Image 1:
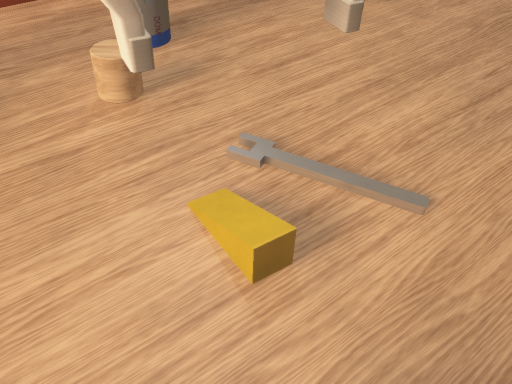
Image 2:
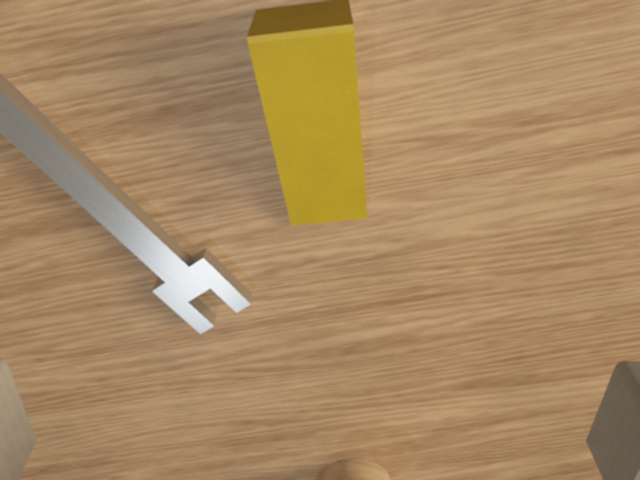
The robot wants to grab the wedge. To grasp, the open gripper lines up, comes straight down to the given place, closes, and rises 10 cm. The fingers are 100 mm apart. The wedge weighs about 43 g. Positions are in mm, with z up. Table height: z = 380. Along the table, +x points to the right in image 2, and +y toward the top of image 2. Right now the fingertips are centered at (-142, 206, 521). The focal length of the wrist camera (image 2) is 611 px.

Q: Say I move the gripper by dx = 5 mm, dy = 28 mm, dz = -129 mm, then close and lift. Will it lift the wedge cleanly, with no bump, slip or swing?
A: Yes
